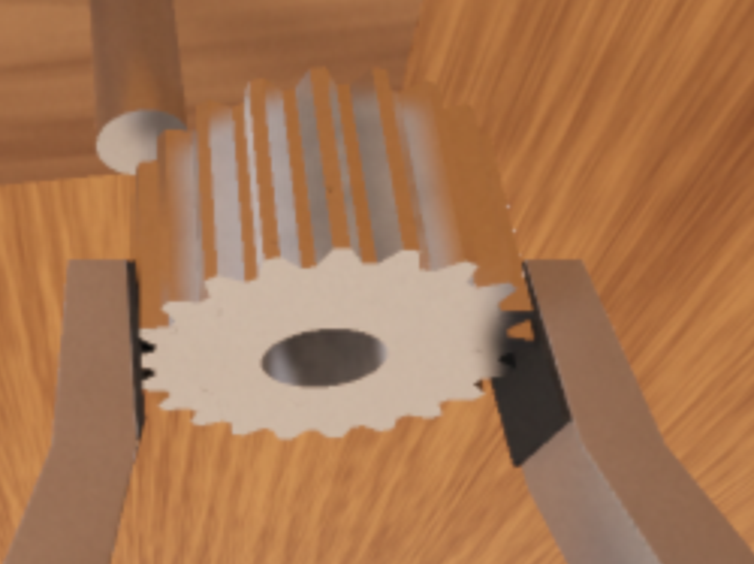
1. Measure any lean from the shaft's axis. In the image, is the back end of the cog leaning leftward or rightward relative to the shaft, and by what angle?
Leftward, 3.2°
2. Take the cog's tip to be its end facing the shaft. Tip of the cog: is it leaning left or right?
Right.
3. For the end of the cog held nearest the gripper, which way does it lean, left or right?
left
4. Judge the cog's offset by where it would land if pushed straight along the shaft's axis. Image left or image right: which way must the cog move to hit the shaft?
Image left
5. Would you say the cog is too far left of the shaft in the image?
No
